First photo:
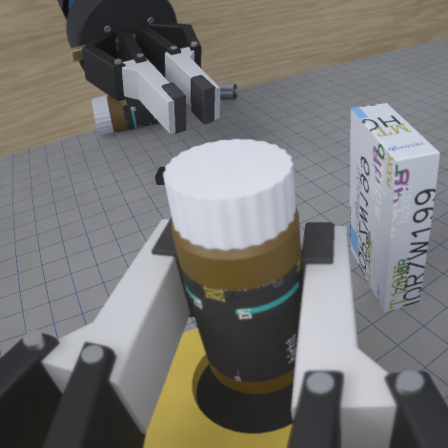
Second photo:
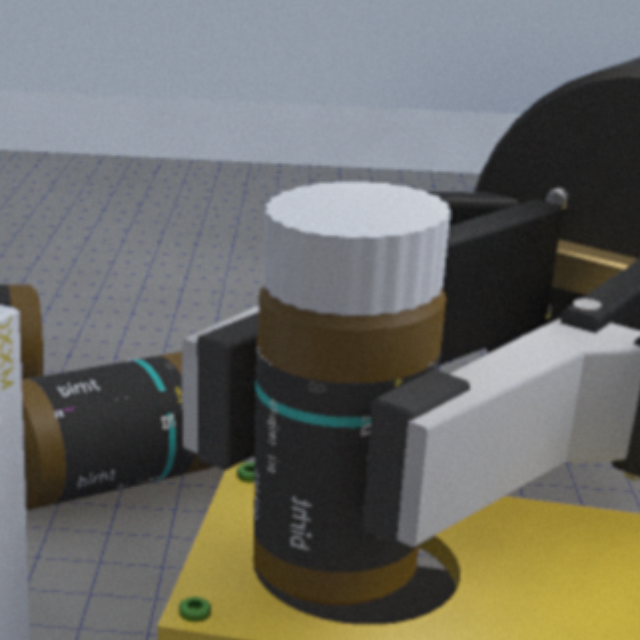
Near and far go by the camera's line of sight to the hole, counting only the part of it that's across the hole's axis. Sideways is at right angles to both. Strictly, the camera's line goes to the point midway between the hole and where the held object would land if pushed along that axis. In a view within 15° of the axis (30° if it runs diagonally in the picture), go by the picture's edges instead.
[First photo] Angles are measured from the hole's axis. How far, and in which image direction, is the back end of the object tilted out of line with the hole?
2° to the right

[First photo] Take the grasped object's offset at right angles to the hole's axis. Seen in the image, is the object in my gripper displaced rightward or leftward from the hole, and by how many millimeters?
Rightward, 2.6 mm

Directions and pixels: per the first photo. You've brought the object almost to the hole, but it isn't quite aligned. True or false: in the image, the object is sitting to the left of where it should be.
False

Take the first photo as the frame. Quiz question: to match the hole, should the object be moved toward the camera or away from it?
Toward it

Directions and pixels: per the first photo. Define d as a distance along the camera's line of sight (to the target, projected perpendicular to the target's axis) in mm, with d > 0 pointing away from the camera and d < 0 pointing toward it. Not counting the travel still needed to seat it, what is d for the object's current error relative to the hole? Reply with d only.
6.0
